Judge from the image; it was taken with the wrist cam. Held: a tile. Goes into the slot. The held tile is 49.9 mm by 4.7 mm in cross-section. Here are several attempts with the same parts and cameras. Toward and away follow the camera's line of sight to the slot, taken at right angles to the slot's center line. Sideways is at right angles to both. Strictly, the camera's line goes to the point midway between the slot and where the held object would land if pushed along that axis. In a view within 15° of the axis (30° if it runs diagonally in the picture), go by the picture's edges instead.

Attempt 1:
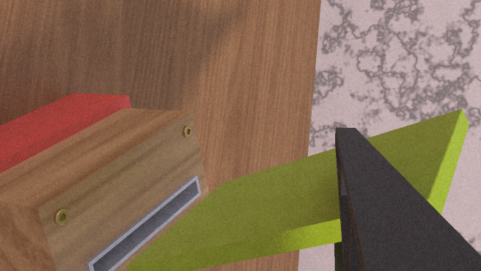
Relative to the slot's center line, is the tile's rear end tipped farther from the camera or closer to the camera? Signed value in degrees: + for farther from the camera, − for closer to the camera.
-10

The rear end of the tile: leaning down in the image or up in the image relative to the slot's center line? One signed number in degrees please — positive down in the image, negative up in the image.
-18
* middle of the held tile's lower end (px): (183, 225)

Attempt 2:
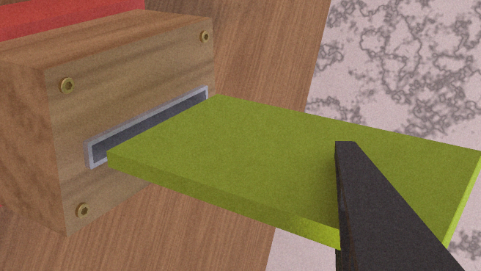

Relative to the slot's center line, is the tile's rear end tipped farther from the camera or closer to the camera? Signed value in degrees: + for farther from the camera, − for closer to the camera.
0

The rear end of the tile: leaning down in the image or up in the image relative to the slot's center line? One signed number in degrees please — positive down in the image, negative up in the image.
0
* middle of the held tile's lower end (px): (168, 125)

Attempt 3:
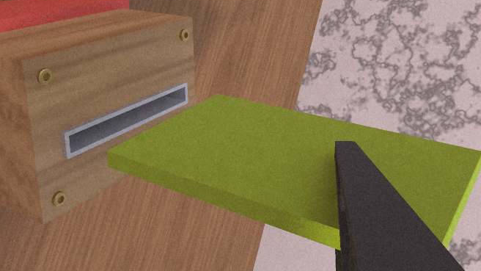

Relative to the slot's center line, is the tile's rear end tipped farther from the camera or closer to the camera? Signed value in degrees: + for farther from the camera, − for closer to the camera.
0

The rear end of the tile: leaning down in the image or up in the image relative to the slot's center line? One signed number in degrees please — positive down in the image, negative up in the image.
0
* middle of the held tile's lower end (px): (168, 125)

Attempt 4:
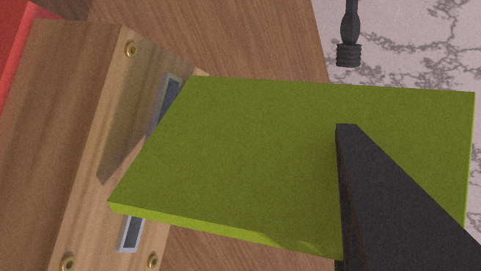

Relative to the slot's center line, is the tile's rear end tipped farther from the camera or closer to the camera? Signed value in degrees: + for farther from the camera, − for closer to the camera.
2

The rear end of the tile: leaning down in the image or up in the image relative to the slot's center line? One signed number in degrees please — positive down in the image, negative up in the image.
-4
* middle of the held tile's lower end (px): (155, 136)

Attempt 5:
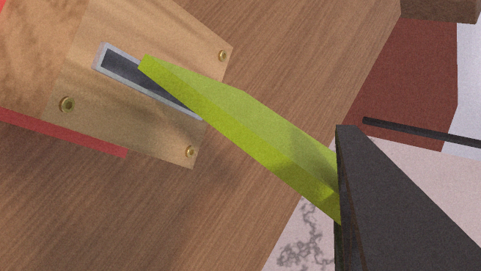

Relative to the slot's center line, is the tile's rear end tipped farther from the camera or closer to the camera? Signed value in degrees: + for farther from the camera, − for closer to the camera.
-4

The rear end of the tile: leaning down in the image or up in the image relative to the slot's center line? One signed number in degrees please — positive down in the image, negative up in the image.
18
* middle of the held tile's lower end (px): (196, 80)

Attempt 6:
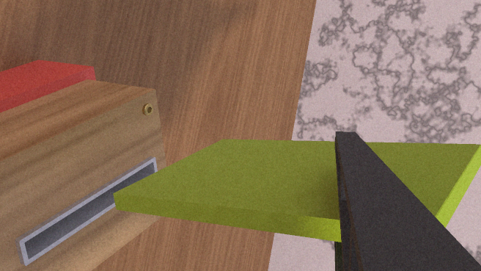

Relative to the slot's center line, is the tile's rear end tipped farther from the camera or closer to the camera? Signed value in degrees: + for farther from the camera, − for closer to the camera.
-6

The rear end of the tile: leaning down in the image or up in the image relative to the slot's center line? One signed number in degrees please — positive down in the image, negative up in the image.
-7
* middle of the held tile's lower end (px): (175, 169)

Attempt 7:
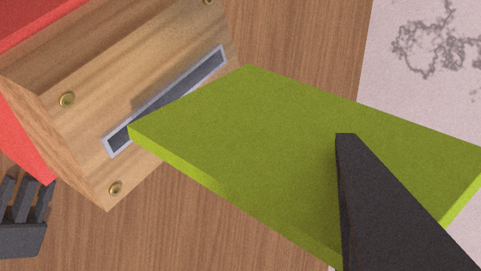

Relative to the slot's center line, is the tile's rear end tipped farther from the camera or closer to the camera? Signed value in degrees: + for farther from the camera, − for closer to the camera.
-2

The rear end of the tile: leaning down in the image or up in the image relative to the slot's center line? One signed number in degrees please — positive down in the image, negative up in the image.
2
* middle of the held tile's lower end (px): (193, 97)

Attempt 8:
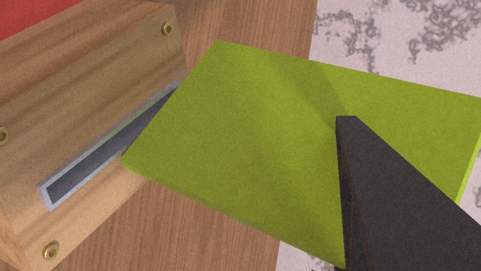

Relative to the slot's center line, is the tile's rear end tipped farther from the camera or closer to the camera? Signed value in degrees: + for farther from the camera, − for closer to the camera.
-1

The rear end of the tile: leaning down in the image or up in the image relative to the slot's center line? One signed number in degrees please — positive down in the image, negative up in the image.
3
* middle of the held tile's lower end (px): (174, 99)
